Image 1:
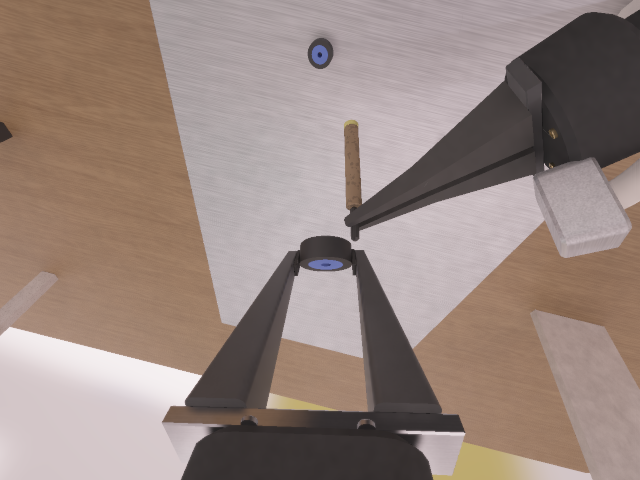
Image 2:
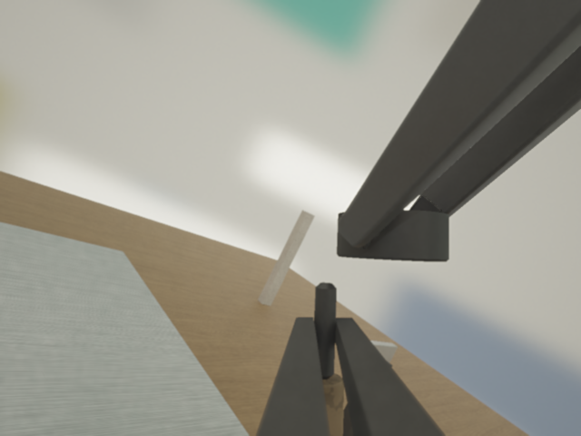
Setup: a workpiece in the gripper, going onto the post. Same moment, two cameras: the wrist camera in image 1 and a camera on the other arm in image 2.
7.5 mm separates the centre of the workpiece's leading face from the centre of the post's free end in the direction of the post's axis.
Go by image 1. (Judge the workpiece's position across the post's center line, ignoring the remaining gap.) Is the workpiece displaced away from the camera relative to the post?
No
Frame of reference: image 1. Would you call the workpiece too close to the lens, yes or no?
Yes
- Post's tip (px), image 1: x=355, y=240
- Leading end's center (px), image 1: x=325, y=244
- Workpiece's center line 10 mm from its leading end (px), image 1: x=325, y=258
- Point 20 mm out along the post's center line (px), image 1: x=356, y=266
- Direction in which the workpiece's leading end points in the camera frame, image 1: [0.01, -0.93, 0.37]
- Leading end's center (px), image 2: x=390, y=259
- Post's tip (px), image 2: x=326, y=282
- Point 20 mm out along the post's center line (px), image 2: x=328, y=215
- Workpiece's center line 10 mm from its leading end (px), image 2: x=390, y=228
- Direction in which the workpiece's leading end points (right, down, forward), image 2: [-0.04, 1.00, -0.08]
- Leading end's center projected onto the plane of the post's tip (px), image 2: x=389, y=282
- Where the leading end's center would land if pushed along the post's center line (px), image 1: x=325, y=234
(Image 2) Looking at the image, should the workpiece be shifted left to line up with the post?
Yes
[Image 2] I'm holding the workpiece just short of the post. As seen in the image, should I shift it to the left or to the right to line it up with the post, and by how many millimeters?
To the left, 19.3 mm
